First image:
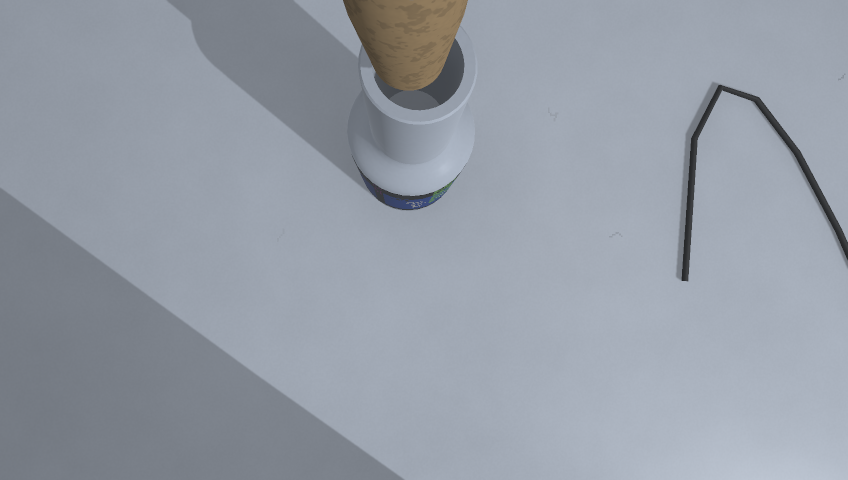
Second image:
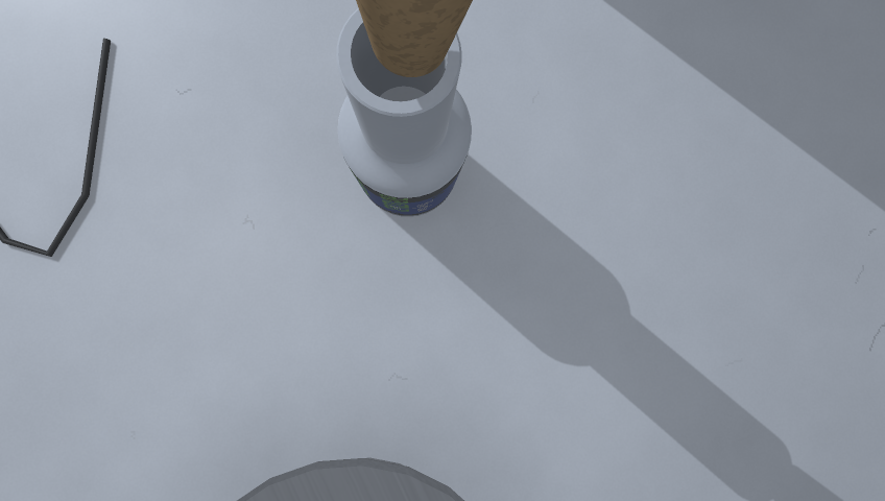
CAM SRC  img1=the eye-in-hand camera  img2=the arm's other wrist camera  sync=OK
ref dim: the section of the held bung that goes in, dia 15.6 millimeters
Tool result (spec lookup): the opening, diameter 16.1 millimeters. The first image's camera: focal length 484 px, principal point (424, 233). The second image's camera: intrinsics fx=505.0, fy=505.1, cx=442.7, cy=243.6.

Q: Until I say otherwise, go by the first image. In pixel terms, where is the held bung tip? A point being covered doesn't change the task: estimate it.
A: (408, 54)
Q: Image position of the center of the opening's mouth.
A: (418, 64)
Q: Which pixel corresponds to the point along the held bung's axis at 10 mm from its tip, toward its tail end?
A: (407, 24)
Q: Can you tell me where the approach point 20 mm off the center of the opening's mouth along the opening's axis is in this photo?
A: (424, 4)
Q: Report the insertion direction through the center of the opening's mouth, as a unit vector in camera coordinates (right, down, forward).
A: [-0.05, 0.05, 1.00]
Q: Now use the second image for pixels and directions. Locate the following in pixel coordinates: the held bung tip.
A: (410, 39)
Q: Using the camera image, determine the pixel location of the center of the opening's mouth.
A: (399, 53)
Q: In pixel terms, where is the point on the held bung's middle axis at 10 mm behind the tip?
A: (412, 6)
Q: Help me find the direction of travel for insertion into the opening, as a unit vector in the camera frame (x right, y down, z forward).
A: [-0.05, 0.06, 1.00]
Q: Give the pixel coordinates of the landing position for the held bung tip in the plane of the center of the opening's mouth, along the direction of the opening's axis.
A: (410, 52)
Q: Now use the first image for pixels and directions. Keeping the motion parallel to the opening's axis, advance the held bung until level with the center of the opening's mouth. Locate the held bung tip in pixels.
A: (407, 65)
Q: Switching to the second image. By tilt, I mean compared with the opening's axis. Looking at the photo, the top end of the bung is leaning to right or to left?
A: right
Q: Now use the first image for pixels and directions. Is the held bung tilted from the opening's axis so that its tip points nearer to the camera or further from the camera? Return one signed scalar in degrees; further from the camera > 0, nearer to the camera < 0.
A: -0.4
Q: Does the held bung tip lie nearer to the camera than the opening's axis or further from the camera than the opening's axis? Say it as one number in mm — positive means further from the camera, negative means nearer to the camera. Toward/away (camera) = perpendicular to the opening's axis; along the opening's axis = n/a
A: -0.4
